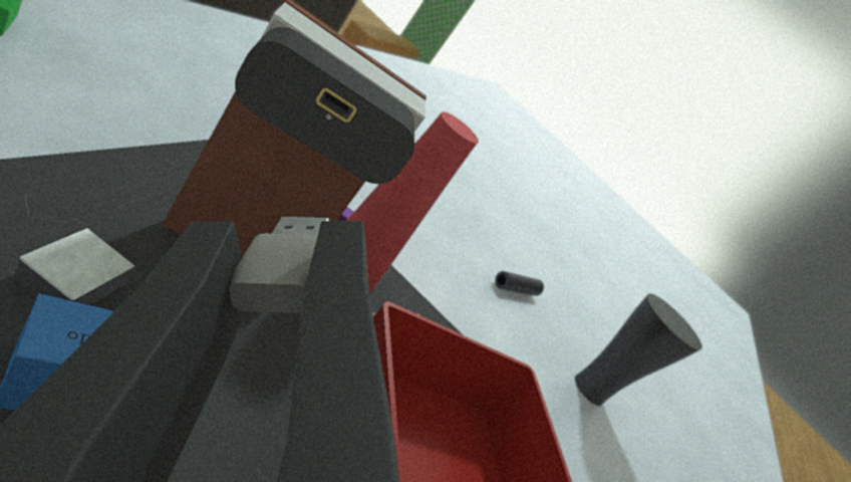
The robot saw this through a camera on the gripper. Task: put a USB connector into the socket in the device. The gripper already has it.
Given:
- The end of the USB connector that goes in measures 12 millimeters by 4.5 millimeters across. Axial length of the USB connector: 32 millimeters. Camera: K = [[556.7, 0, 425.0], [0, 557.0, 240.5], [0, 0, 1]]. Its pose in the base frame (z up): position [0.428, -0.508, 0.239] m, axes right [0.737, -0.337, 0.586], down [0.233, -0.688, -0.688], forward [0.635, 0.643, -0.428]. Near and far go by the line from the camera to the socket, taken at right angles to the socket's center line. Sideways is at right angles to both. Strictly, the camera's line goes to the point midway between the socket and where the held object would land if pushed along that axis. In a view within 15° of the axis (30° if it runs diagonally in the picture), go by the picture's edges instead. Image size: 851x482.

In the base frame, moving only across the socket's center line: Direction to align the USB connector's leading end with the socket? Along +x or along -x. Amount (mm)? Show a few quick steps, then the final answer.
Move right ≈ -2.1 mm, along [0.89, -0.38, 0.25]
Move to the far side ≈ -1.9 mm, along [0.23, -0.10, -0.97]
x: -2.1 × 0.89 + -1.9 × 0.23 = -2.3 mm
So: 2.3 mm -x
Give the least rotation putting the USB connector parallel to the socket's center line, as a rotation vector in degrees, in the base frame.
[0, 0, 5]
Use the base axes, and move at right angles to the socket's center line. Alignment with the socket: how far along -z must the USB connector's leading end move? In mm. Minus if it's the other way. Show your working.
Move right ≈ -2.1 mm, along [0.89, -0.38, 0.25]
Move to the far side ≈ -1.9 mm, along [0.23, -0.10, -0.97]
z: -2.1 × 0.25 + -1.9 × -0.97 = 1.3 mm
So: -1.3
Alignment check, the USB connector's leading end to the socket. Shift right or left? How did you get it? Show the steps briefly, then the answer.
Tip at [305, 224], socket at [336, 105]
Gap along the axis ≈ 83.1 mm
Pushed straight in, it lands at [340, 111]
Its miss has a component of 5.6 px right
Scale that way ≈ 2.7 px/mm
Offset = 5.6 / 2.7 = 2.1 mm
So: Left
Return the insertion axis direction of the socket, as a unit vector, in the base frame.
[0.39, 0.92, 0.00]
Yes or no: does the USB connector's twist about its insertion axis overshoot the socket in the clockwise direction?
No
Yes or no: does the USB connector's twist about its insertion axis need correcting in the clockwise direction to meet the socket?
Yes
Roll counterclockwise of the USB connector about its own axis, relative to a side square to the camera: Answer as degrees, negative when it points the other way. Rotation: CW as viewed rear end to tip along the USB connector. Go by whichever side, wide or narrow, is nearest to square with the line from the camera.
29
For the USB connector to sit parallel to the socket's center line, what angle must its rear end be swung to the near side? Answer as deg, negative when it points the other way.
-1
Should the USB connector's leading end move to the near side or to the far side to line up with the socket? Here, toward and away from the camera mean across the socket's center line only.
Near side
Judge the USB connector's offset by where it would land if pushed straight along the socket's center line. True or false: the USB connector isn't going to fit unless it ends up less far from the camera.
True
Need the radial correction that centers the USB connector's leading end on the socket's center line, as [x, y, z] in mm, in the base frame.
[-2.3, 1.0, 1.3]
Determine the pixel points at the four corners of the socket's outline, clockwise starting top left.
[325, 90], [354, 109], [347, 120], [318, 101]
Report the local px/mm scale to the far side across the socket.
2.5
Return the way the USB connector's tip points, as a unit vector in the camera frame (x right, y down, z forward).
[0.05, -0.49, 0.87]
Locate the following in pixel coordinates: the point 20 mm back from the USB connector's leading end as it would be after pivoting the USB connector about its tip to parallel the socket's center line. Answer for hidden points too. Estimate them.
[292, 270]
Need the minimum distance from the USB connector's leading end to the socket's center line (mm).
2.8
